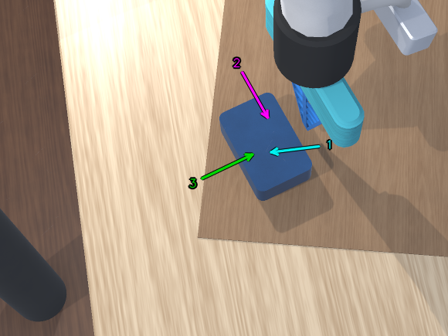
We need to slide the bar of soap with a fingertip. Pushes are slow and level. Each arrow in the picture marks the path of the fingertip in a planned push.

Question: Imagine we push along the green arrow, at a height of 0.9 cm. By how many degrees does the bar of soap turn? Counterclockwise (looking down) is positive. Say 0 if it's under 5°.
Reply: 0

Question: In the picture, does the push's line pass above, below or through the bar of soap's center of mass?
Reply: Through it

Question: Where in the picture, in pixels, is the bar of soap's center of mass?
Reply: (265, 146)

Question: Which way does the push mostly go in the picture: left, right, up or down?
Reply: right
